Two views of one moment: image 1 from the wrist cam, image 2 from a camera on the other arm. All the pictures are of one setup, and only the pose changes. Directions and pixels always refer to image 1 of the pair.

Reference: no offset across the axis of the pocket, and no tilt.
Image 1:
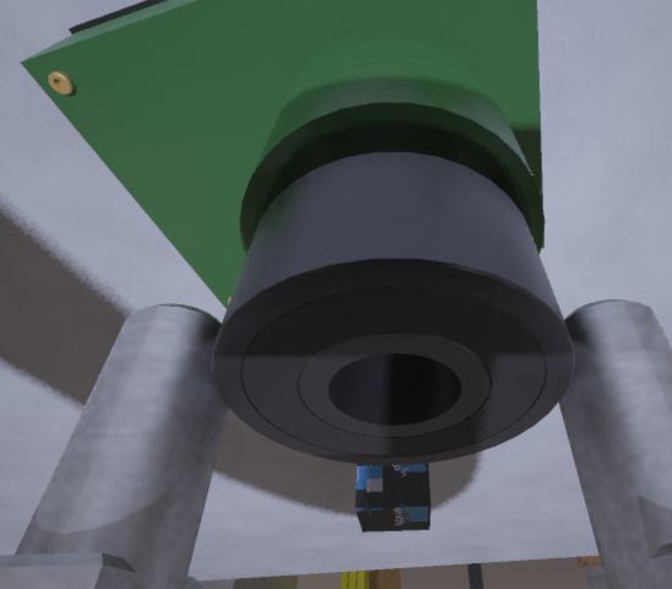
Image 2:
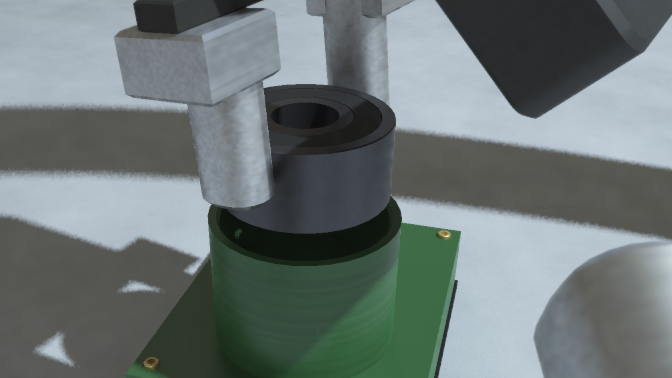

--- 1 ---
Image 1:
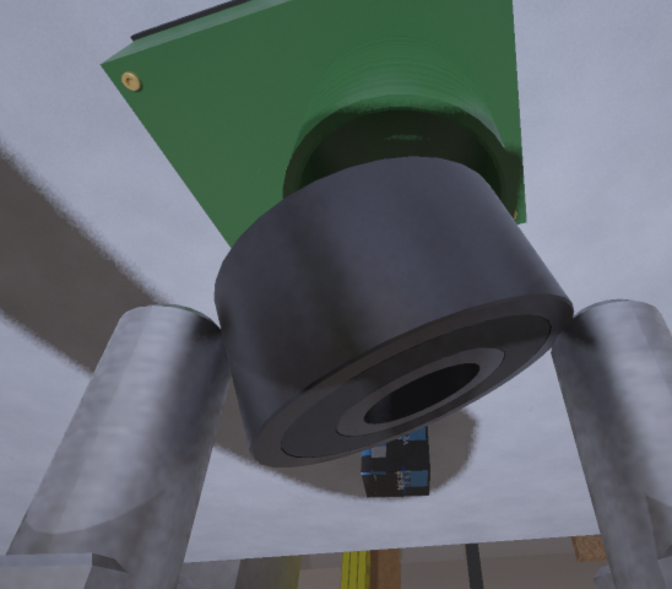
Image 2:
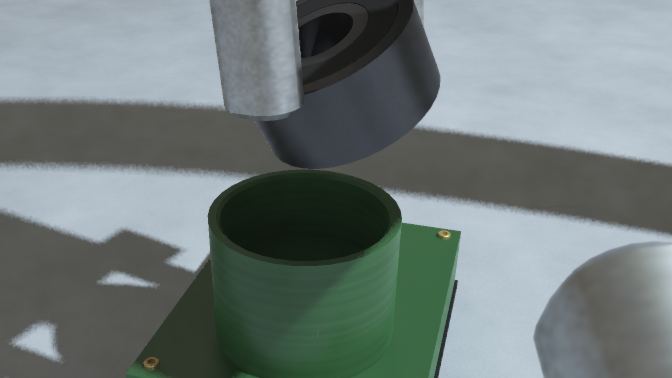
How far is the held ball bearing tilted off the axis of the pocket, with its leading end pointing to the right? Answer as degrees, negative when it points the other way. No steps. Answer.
-22
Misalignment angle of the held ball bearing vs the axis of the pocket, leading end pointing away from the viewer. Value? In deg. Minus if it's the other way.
-15
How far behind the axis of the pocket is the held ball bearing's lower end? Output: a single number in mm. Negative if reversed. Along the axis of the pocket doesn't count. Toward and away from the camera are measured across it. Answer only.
-9.9
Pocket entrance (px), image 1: (400, 214)

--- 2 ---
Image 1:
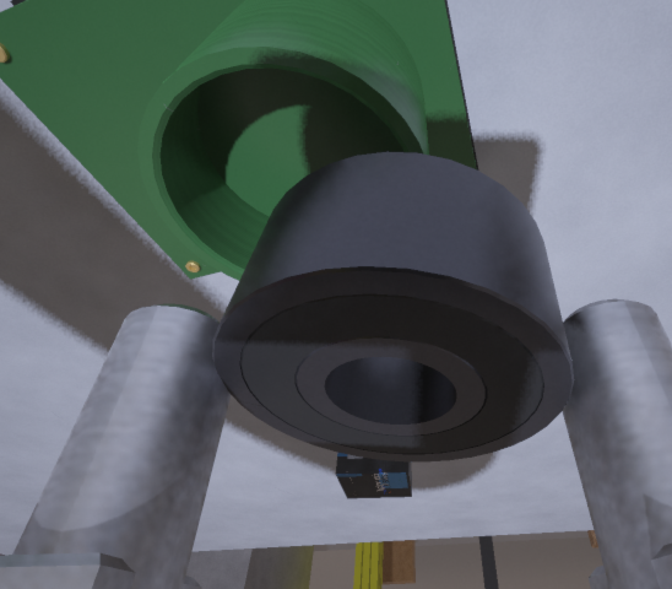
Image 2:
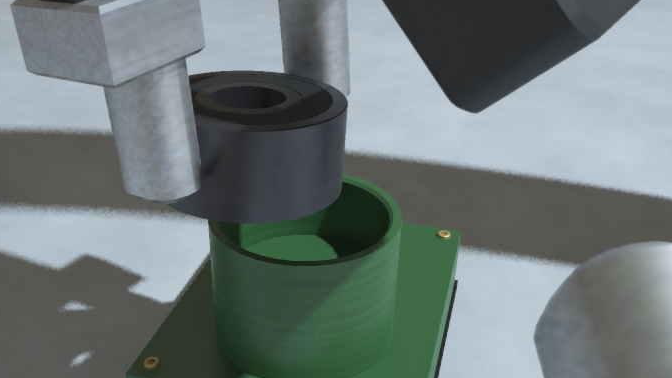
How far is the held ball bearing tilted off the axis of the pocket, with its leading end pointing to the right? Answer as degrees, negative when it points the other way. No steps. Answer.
4
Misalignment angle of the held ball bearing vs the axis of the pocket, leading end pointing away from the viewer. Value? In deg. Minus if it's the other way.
-1
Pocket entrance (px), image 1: (292, 202)

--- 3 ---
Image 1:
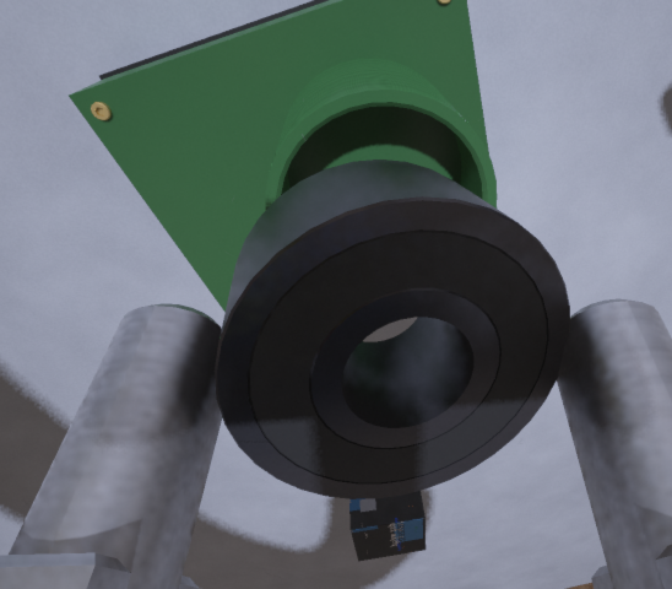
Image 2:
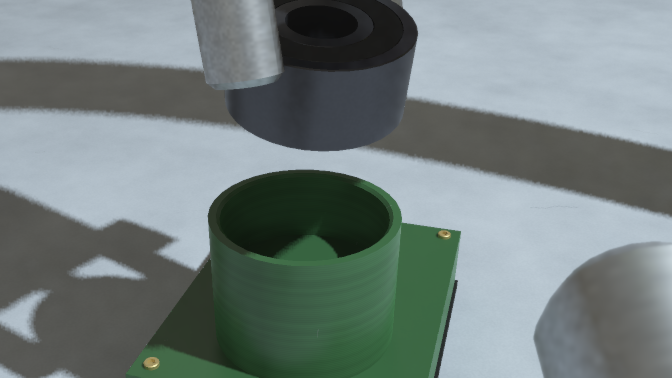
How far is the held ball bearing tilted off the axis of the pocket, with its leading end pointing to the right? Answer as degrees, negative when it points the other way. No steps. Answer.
-8
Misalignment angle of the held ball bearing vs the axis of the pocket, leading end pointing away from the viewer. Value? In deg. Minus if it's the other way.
8
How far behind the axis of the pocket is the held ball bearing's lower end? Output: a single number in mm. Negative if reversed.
-0.6
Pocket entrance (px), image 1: (385, 214)

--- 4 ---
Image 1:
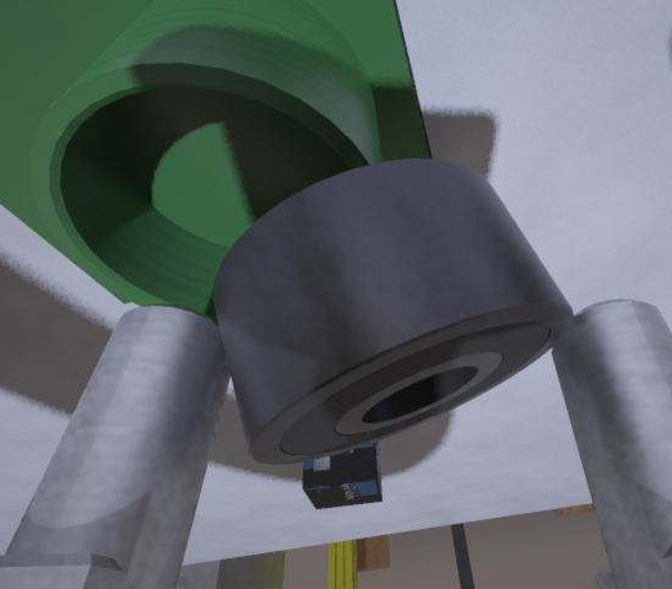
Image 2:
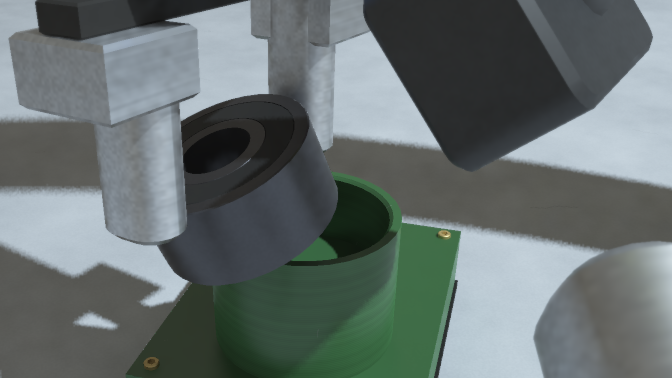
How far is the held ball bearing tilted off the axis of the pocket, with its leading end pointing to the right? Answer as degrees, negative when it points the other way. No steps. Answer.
-19
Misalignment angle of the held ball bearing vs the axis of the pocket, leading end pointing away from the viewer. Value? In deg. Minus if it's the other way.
-9
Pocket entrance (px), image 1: (229, 235)

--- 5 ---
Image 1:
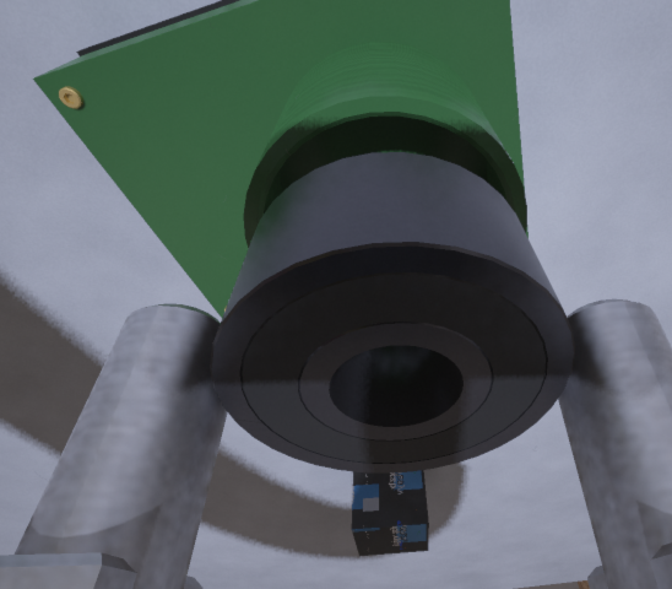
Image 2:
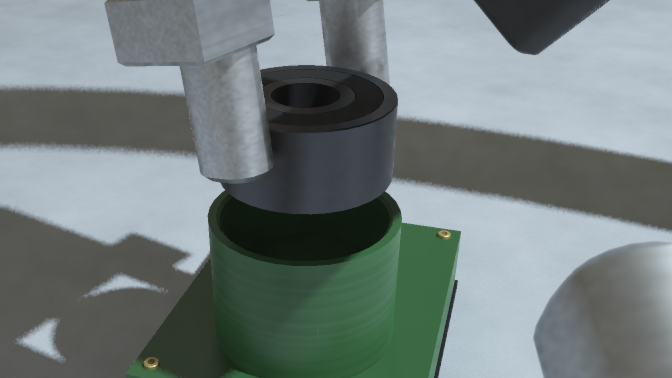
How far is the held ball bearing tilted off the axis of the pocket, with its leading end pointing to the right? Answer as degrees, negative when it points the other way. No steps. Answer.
0
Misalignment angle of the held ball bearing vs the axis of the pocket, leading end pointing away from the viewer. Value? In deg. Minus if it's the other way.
0
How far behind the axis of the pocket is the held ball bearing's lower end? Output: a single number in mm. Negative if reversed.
-0.1
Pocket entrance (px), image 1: (388, 243)
